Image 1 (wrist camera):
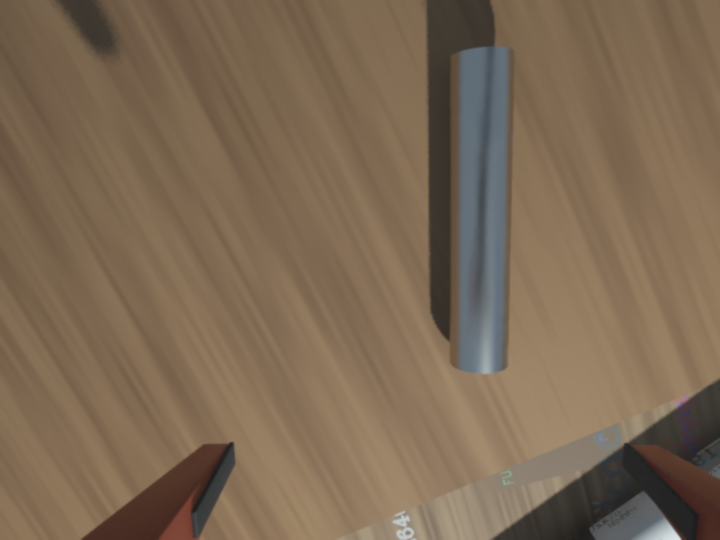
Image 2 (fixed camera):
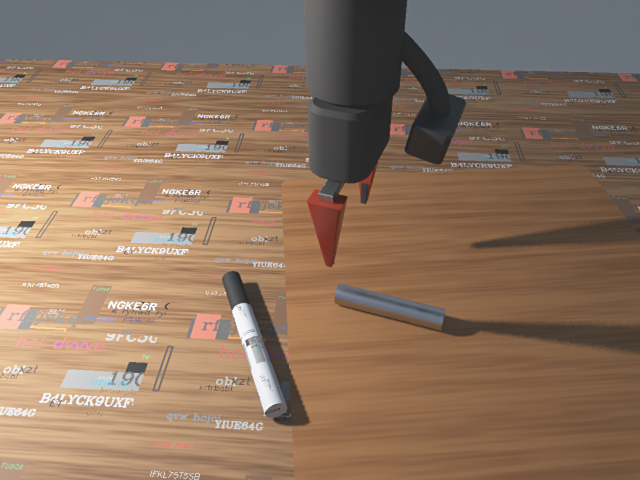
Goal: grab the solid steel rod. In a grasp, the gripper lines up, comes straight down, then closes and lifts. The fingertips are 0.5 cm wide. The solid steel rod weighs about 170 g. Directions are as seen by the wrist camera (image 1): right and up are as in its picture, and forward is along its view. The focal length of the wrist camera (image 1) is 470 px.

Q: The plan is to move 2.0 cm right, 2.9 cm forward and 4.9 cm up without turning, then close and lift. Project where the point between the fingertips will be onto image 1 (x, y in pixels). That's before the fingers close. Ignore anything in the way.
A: [485, 226]

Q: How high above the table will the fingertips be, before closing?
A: 2.2 cm

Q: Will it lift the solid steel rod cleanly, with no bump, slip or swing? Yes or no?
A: No
